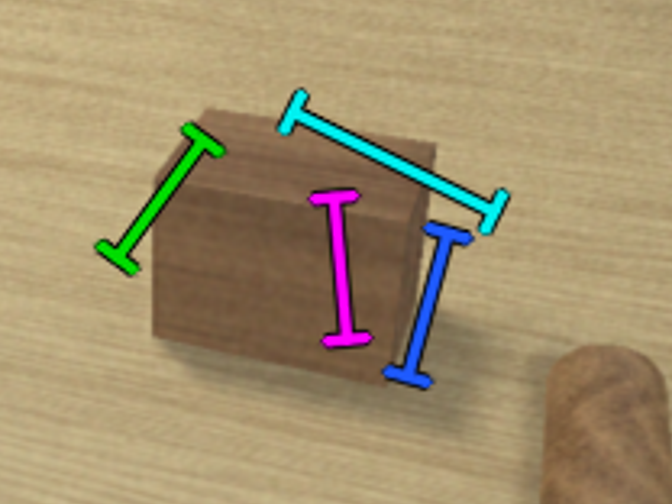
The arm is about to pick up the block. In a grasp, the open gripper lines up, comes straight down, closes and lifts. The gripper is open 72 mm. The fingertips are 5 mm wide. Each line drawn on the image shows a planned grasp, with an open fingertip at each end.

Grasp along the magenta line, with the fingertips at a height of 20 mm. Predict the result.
It's held firmly, and lifts cleanly.
